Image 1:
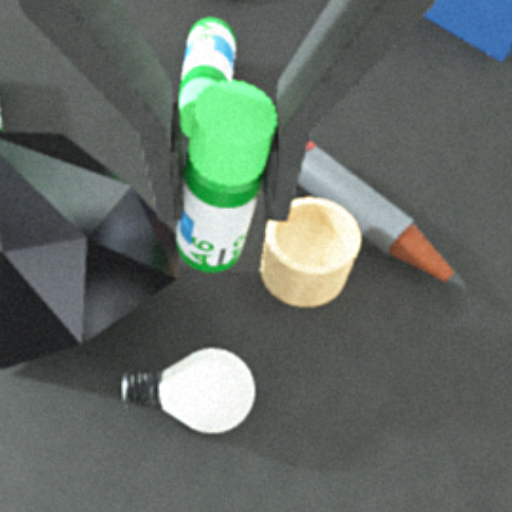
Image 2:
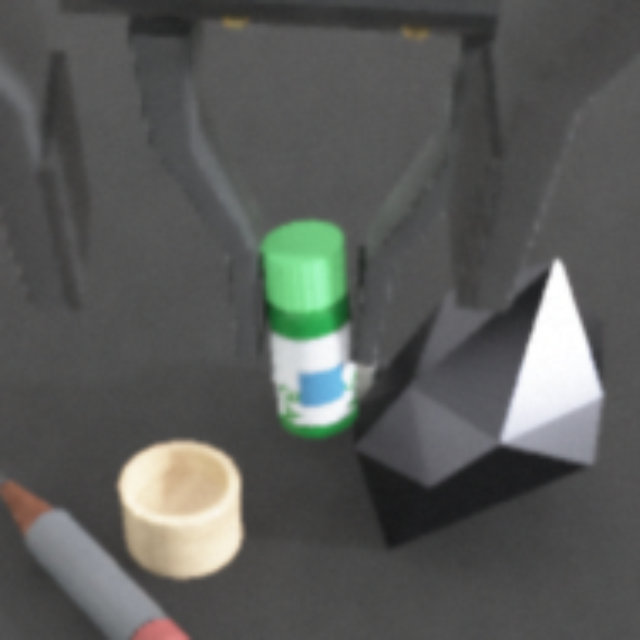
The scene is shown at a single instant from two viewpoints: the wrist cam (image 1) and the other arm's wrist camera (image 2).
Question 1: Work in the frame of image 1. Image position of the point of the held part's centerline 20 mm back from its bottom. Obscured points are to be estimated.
[217, 203]

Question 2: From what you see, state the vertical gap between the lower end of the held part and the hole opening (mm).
10.7

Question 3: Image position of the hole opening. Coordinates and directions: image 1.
[313, 233]

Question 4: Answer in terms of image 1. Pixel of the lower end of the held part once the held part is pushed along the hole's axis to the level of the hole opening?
[207, 269]

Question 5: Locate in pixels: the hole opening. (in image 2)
[179, 481]

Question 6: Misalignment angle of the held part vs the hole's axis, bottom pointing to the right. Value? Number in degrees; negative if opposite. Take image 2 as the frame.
+6

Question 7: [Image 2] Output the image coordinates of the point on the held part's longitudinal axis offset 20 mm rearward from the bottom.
[312, 353]

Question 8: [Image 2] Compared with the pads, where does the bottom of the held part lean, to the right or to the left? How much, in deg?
9° right

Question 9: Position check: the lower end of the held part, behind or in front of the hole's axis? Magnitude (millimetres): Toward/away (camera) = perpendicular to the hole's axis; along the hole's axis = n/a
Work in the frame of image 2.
11.3 mm behind

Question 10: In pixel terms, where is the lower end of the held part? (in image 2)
[319, 419]

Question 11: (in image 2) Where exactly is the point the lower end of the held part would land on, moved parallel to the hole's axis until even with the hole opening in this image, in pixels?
[317, 450]

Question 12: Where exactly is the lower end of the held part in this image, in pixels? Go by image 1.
[208, 248]

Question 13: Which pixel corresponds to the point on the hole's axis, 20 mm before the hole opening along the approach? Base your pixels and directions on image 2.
[174, 422]

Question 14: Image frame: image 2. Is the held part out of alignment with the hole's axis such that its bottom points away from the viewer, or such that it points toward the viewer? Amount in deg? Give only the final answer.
3° toward

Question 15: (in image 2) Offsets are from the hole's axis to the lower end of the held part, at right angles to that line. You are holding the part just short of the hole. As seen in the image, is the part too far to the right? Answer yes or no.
Yes

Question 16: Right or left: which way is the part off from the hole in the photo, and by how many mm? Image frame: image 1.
Left, 33.5 mm

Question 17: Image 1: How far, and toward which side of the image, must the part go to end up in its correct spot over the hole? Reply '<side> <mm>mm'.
right 33.5mm
